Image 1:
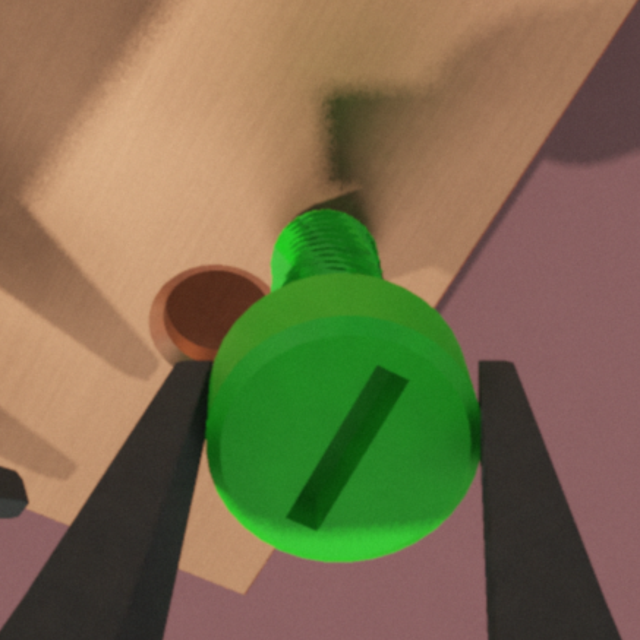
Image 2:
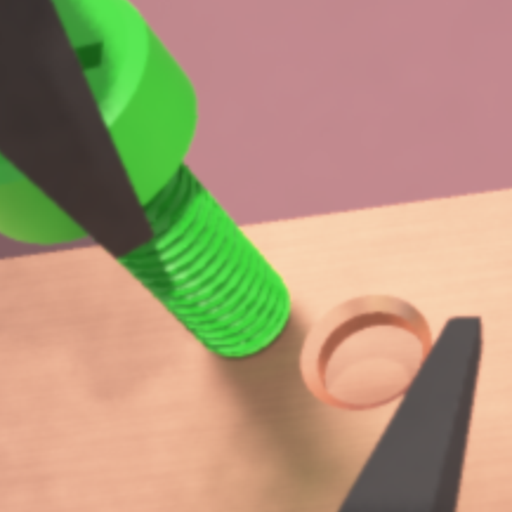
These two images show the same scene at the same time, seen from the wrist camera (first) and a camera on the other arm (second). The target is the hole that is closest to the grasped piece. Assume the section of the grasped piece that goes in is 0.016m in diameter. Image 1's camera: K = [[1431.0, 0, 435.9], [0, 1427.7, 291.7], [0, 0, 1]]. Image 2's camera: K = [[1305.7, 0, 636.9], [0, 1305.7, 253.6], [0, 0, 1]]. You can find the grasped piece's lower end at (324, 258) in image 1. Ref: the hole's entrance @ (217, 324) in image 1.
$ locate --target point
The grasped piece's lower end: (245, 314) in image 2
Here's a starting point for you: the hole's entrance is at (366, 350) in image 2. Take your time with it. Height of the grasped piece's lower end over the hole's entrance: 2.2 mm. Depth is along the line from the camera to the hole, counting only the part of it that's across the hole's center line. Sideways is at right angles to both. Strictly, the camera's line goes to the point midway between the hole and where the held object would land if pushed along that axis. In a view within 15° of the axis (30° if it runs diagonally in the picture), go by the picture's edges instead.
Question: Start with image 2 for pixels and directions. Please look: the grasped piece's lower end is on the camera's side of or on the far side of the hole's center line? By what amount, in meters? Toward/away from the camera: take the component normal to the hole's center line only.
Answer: far side, 0.016 m
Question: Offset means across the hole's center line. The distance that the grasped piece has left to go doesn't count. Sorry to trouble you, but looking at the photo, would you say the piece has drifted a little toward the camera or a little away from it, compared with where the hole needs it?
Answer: away
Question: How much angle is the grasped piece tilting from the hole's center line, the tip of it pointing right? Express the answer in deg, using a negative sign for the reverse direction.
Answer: 7
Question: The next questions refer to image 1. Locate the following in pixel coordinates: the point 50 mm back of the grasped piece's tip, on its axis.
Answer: (341, 408)
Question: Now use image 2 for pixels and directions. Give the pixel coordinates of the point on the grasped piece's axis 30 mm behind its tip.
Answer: (148, 210)
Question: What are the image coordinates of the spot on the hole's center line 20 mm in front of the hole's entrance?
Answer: (331, 281)
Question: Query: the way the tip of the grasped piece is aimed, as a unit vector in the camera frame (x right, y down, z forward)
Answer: [0.19, 0.52, 0.83]
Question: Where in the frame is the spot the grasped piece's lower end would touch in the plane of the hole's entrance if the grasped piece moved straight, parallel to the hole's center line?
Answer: (250, 321)
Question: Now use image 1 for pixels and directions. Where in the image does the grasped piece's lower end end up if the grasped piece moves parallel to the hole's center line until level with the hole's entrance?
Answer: (324, 251)
